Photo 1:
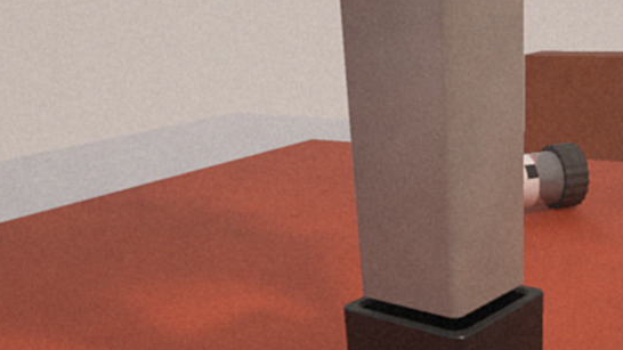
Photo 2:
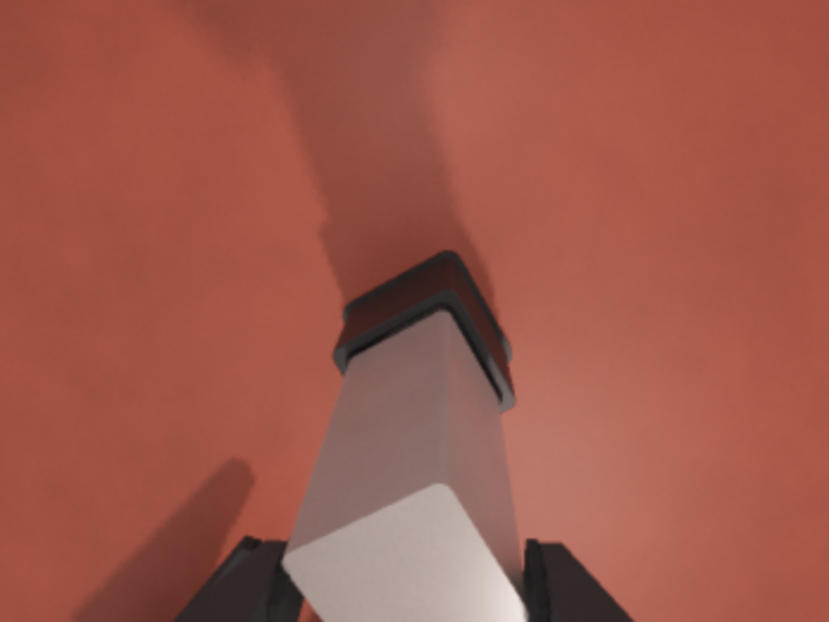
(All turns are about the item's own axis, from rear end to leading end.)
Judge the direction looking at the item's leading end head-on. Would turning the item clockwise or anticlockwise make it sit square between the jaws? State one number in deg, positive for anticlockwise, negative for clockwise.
28.8

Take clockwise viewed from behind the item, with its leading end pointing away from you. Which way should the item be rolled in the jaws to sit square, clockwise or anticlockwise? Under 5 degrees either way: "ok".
Clockwise

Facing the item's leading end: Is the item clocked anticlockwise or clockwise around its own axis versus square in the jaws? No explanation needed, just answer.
Clockwise

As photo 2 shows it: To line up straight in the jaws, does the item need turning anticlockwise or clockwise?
Clockwise
